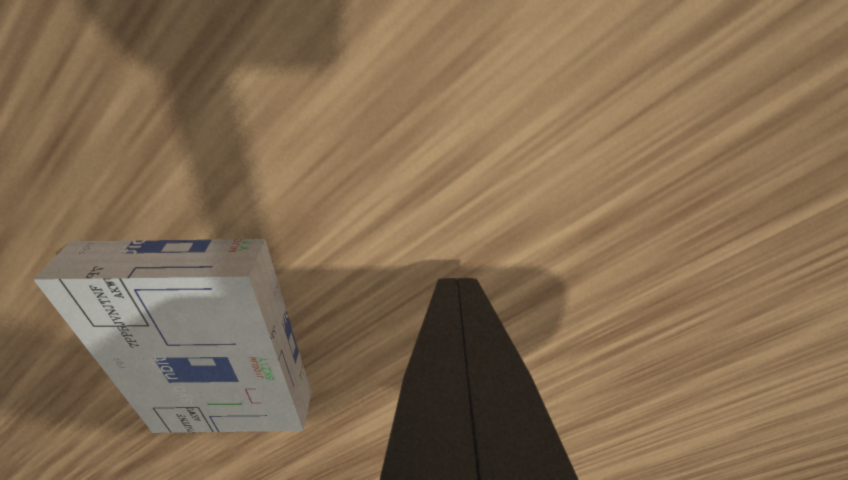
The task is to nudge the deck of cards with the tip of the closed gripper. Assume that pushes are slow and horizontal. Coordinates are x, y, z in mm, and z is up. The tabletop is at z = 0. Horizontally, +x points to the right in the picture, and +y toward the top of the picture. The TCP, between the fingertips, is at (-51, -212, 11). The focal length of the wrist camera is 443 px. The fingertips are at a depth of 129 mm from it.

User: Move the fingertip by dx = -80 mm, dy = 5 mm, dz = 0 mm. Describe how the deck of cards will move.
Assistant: It slides, and turns counterclockwise by about 25° (seen from above).
